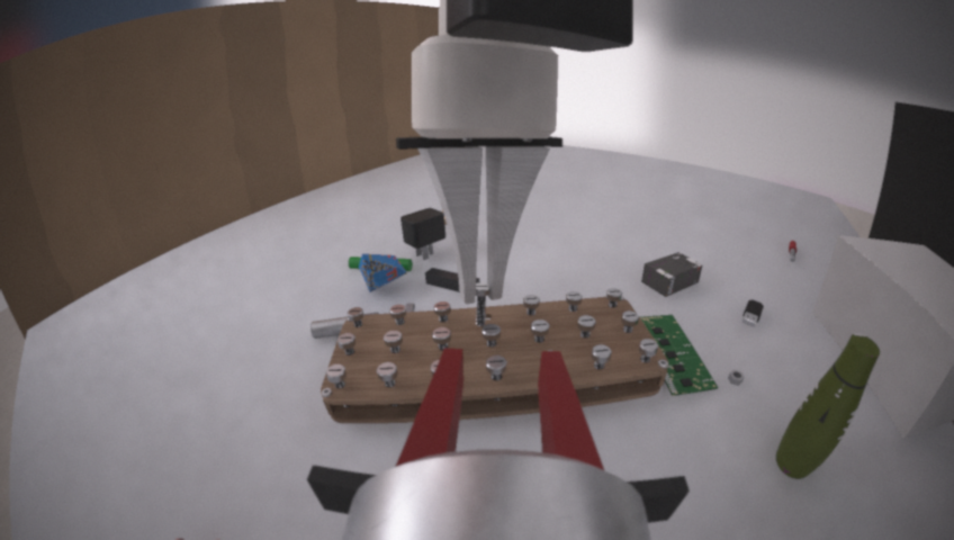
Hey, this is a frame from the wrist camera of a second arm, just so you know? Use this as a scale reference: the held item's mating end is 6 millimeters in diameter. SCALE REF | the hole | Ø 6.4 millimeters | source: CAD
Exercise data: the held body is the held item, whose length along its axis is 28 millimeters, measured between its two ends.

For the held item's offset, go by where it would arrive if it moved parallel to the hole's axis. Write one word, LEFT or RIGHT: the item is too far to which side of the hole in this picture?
LEFT
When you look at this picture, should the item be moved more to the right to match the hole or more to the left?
right
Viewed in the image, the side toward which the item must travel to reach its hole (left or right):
Right
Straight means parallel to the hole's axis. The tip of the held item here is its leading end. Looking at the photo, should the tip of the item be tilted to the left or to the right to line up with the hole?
To the right.
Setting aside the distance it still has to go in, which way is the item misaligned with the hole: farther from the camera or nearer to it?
Nearer
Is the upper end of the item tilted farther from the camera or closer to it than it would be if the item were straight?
farther
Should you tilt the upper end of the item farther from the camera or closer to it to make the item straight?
closer
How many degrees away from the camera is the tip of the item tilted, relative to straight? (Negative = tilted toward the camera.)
-5°
